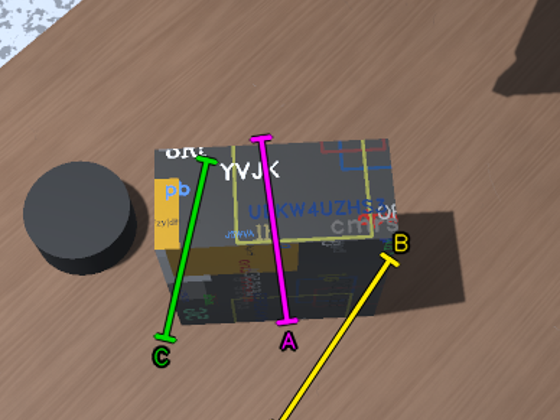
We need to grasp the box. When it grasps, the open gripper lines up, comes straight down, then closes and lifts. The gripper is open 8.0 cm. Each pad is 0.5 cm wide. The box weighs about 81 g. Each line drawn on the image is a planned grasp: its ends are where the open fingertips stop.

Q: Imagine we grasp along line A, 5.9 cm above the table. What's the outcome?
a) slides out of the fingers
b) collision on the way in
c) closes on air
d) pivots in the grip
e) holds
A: e
